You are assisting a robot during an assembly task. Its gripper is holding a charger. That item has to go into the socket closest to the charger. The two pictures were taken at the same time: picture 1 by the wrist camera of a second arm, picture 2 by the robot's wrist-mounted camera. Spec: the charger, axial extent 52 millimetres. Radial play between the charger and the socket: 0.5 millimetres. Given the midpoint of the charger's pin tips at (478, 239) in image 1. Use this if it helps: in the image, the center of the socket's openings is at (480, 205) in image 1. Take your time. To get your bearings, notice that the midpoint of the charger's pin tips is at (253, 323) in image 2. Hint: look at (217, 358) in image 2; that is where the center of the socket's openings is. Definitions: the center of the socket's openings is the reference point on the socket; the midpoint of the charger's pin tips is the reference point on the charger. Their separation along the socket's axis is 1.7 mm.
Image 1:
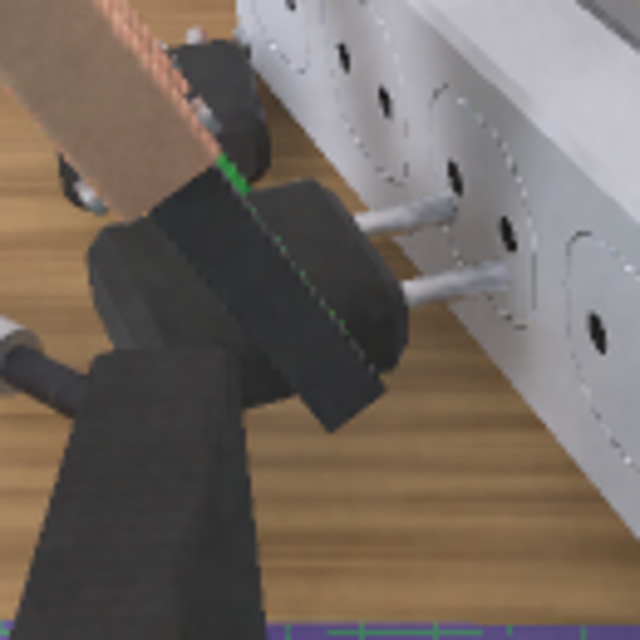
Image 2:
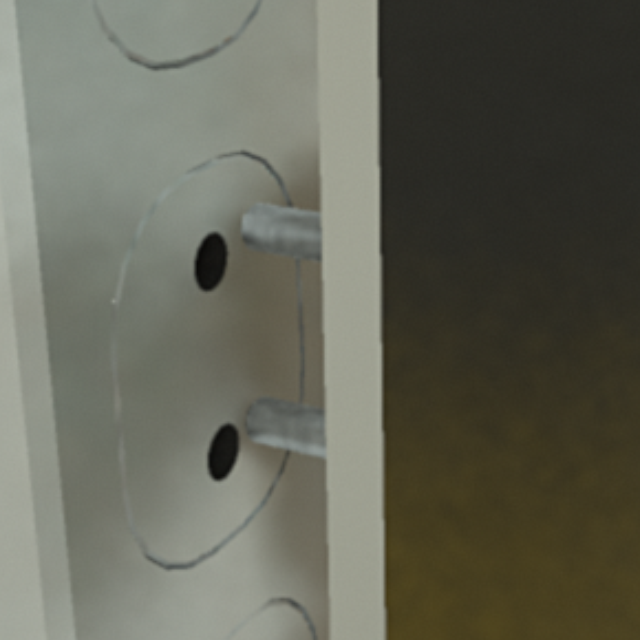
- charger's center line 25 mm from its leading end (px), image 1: (309, 281)
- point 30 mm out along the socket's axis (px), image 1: (279, 261)
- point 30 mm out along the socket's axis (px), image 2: (516, 414)
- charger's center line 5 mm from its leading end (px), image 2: (298, 332)
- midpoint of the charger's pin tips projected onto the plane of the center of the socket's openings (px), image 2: (238, 320)
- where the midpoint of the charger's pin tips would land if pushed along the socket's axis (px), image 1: (489, 236)
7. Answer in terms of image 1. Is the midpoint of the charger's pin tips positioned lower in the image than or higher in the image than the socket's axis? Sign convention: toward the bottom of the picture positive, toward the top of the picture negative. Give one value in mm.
4
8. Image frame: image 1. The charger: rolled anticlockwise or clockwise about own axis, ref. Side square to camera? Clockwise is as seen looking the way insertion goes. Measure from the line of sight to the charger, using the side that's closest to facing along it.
clockwise
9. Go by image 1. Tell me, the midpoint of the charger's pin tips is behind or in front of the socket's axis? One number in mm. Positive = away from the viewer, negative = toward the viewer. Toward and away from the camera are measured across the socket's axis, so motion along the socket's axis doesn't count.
0
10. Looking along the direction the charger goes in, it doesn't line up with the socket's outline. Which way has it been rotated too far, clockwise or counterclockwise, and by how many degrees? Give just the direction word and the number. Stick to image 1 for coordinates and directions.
clockwise 3
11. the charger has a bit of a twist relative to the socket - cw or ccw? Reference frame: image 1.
cw
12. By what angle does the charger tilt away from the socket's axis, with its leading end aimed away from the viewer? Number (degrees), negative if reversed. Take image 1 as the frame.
0
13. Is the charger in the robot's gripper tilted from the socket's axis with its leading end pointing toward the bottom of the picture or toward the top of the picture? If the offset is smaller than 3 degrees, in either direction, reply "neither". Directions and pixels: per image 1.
neither
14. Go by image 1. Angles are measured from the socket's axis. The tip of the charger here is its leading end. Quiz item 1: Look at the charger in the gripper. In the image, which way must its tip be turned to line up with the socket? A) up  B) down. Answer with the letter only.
A
